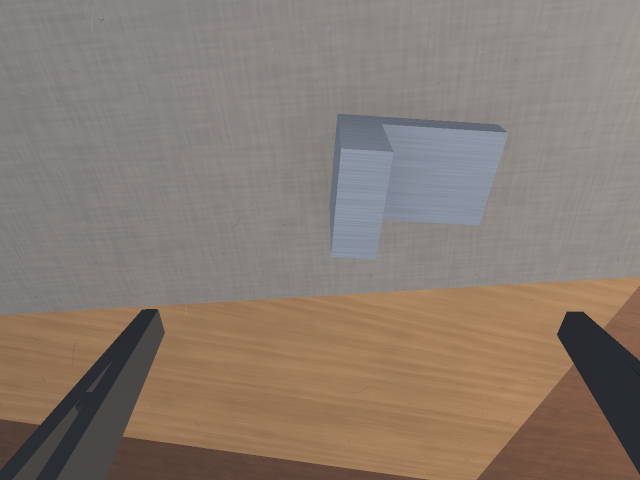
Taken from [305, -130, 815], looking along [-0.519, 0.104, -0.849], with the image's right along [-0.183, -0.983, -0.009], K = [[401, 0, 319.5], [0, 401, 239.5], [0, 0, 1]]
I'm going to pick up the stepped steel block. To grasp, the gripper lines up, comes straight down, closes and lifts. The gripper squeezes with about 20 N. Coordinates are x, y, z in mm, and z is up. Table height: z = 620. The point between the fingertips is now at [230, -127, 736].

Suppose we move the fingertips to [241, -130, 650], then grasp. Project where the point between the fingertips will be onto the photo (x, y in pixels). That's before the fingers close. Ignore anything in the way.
[350, 161]

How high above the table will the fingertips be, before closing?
30 mm

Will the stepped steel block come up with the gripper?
Yes

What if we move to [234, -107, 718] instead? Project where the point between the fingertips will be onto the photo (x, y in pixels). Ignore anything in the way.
[291, 277]

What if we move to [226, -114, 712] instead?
[316, 283]

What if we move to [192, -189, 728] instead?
[570, 366]

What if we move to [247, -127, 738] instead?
[352, 275]

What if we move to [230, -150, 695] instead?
[419, 229]

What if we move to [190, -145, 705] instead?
[416, 334]

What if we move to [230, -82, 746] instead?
[191, 370]

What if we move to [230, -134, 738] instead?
[390, 322]
